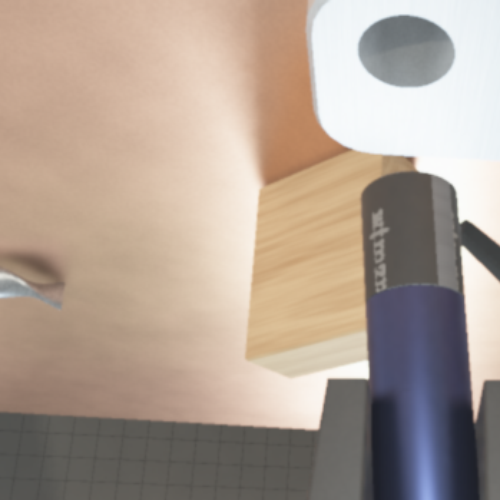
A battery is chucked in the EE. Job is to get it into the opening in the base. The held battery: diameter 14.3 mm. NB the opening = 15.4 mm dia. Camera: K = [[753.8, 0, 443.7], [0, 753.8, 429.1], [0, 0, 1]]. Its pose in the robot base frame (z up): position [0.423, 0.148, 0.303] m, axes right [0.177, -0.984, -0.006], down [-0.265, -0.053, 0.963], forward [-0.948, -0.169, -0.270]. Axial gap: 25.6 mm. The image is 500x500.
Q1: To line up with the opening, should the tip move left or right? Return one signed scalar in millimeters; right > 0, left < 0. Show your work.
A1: Tip at (409, 195), opening at (406, 53)
Gap along the axis ≈ 25.6 mm
Pushed straight in, it lands at (412, 52)
Its miss has a component of 5.6 px right
Scale that way ≈ 6.4 px/mm
Offset = 5.6 / 6.4 = 0.9 mm
Answer: -0.9
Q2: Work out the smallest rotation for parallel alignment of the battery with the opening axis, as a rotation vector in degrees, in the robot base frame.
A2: [-4, 2, 0]
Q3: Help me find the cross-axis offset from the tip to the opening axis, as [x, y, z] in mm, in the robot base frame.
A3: [-0.5, 0.8, 0.0]
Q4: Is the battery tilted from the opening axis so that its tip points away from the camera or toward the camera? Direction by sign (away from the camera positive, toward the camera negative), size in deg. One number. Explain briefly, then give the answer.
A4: If it were straight, the battery would be seen about 57° from end-on
It's seen about 60° from end-on
Its tail end leans 60 - 57 = 3° away from the camera, so its tip points toward the camera
Answer: -3
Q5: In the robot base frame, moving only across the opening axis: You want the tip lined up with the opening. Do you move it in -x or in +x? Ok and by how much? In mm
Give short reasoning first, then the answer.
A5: Move right ≈ -0.9 mm, along [0.12, -0.99, 0.00]
Move away from the camera ≈ 0.4 mm, along [-0.99, -0.12, 0.00]
x: -0.9 × 0.12 + 0.4 × -0.99 = -0.5 mm
Answer: -x, 0.5 mm
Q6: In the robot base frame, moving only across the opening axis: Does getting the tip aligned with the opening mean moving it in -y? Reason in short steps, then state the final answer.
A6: Move right ≈ -0.9 mm, along [0.12, -0.99, 0.00]
Move away from the camera ≈ 0.4 mm, along [-0.99, -0.12, 0.00]
y: -0.9 × -0.99 + 0.4 × -0.12 = 0.8 mm
Answer: no
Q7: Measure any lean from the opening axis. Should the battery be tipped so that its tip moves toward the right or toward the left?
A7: Its tip should move toward the right.
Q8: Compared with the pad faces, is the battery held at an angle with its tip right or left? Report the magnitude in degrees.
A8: left, 4°
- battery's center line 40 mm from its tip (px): (424, 462)
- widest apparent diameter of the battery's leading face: 97 px
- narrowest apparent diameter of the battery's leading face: 51 px
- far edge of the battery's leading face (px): (408, 219)
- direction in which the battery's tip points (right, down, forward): [-0.06, -0.97, 0.22]
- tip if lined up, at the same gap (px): (403, 197)
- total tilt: 5°
